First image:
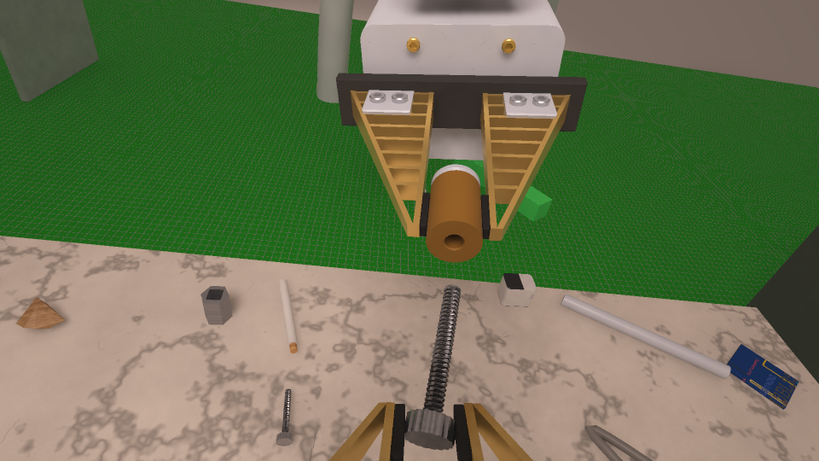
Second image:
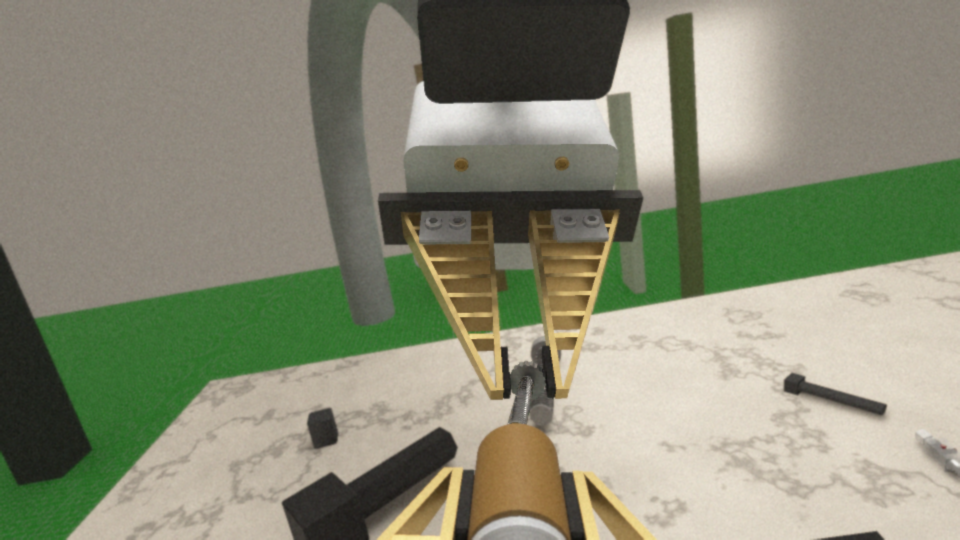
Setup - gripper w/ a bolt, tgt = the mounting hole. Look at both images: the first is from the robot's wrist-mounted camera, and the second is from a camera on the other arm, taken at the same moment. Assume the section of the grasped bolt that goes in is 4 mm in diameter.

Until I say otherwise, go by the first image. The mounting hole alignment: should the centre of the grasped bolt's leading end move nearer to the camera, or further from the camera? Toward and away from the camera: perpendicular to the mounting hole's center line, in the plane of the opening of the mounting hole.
Nearer
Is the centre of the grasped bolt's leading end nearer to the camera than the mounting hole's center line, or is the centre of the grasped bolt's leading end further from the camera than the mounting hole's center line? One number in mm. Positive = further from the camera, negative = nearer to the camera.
2.2
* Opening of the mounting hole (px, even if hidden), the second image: (517,460)
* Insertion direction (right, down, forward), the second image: [-0.05, 0.24, -0.97]
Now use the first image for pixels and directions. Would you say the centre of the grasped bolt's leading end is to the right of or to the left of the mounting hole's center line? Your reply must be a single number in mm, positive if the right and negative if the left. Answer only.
0.0
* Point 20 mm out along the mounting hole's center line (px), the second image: (515,404)
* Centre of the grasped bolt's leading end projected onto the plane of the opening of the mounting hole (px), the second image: (516,471)
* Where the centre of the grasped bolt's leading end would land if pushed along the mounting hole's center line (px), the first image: (453,248)
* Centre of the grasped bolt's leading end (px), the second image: (515,430)
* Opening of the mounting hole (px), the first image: (454,242)
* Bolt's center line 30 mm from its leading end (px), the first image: (431,420)
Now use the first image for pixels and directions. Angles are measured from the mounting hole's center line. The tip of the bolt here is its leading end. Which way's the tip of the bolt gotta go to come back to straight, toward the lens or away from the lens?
Away
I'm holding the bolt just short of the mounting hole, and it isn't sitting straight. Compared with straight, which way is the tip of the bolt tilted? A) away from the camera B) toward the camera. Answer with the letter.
B
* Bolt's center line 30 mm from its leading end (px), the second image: (527,382)
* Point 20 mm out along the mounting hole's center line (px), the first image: (452,305)
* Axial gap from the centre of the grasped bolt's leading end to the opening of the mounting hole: 13.5 mm
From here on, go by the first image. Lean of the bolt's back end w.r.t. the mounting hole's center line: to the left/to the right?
Left
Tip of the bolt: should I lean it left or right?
Left.
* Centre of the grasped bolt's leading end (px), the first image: (452,289)
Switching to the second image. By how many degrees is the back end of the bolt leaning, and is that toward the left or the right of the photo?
6°, toward the right.
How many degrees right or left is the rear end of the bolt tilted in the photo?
6° right.
